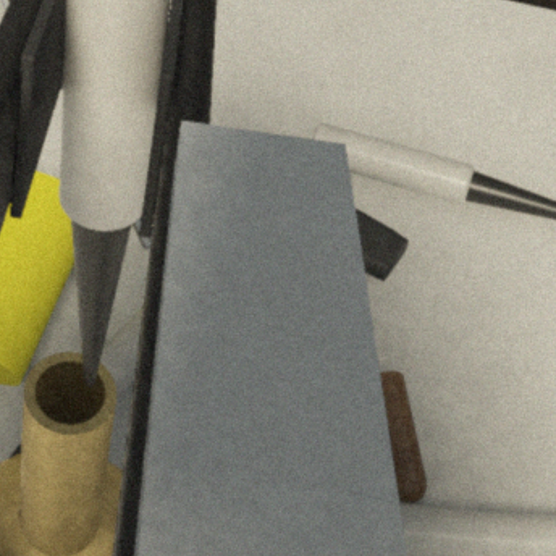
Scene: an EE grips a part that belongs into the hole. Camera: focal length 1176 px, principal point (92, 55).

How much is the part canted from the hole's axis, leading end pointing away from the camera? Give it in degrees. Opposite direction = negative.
-1
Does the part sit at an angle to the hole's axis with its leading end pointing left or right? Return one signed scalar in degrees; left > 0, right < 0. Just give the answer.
-1
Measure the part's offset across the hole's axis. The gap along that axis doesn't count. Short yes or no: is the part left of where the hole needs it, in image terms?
No
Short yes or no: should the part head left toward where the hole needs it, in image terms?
Yes
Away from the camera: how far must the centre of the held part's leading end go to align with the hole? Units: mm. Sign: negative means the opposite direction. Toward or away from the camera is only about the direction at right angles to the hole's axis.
2.6
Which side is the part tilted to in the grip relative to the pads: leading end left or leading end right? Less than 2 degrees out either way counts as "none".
none
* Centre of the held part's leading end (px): (89, 381)
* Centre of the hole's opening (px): (70, 392)
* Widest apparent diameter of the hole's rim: 71 px
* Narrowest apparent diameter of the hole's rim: 63 px
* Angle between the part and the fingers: 74 degrees
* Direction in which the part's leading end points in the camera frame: [-0.04, 0.73, 0.68]
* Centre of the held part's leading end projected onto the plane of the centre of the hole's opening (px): (86, 407)
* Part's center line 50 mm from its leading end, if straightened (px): (108, 196)
